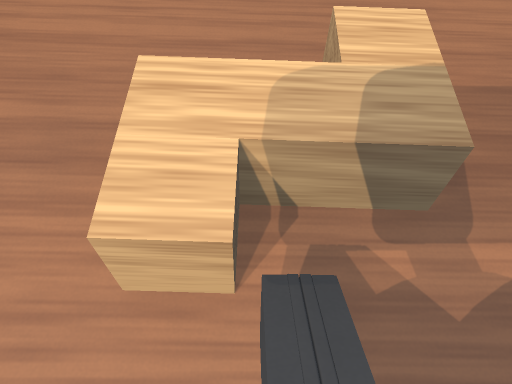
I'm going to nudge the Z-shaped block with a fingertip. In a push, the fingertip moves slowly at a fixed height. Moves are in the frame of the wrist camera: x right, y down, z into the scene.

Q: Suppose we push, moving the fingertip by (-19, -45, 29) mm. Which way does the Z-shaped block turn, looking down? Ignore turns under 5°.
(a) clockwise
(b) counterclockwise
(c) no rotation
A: a

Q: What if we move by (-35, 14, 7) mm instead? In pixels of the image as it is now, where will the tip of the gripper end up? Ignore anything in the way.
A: (127, 359)

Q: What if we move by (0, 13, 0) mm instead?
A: (296, 369)
